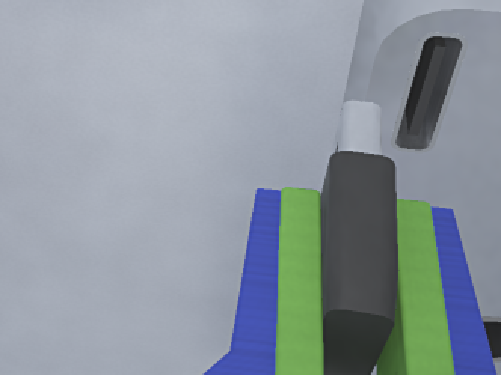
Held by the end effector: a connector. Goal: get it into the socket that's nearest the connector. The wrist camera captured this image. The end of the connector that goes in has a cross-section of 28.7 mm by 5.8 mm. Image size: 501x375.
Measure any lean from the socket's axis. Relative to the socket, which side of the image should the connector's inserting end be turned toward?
Left
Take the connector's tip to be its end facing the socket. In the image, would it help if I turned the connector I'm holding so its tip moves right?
No
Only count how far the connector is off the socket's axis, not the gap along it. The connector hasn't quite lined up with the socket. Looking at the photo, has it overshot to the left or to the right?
It has overshot to the left.
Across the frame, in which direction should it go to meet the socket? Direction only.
right
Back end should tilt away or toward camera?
toward
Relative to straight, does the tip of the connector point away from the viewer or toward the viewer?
toward
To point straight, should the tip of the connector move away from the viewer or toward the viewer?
away
